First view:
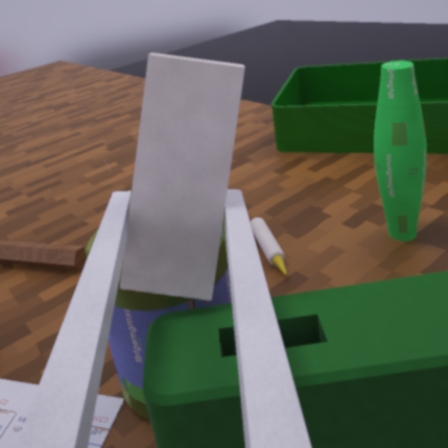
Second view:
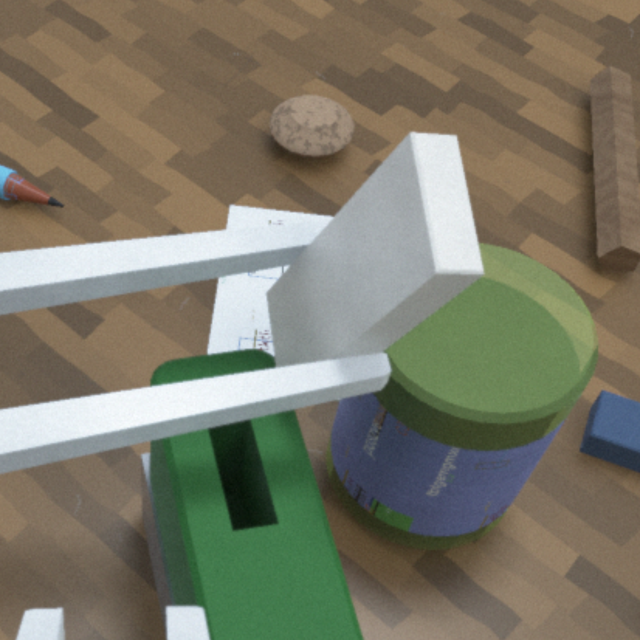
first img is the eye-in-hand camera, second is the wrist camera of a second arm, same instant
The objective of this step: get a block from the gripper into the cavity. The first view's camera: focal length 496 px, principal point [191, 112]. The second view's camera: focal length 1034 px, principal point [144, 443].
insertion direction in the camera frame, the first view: [0.16, 0.94, 0.31]
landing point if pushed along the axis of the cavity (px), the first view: [170, 305]

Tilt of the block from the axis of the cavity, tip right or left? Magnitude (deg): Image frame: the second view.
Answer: left, 18°

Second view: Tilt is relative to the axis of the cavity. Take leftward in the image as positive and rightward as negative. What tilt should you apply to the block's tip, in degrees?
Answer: -18°
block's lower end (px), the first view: [166, 288]
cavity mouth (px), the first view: [270, 335]
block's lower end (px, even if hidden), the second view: [290, 347]
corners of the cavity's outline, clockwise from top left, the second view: [206, 424], [250, 418], [278, 524], [232, 531]
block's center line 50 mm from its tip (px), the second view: [387, 257]

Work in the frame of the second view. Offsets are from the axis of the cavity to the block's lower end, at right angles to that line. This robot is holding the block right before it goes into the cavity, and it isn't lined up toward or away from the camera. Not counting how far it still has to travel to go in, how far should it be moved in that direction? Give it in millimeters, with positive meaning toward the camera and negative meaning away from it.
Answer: +34.0 mm

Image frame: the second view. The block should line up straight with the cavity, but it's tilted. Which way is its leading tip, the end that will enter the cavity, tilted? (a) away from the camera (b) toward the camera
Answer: a

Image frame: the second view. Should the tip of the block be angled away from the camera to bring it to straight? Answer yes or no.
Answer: no

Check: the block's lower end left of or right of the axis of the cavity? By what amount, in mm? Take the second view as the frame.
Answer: right, 6.1 mm

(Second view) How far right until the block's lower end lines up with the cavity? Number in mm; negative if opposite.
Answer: -6.1
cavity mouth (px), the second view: [241, 472]
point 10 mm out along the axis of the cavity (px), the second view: [245, 450]
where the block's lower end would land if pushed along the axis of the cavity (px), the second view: [287, 363]

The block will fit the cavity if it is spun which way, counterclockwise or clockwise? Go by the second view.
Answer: counterclockwise

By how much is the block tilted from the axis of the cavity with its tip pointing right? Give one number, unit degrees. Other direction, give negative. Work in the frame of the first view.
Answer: -17
